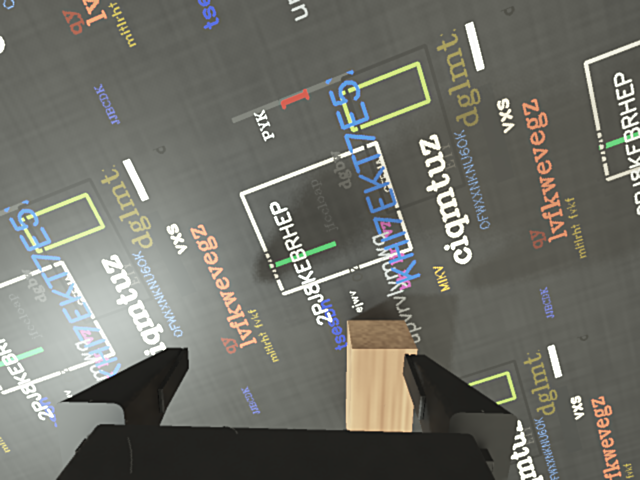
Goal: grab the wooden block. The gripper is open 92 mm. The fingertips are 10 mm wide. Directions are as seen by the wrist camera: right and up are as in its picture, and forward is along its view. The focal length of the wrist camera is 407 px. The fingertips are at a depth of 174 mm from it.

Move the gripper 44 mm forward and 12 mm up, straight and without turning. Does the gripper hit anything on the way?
Yes

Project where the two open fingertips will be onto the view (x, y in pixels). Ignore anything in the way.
[215, 311] and [386, 316]

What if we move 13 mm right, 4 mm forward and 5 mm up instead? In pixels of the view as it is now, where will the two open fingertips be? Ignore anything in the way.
[222, 343] and [431, 348]

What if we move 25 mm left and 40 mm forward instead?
[165, 335] and [339, 340]

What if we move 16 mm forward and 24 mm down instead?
[200, 398] and [396, 403]

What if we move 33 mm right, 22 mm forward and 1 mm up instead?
[272, 342] and [462, 348]
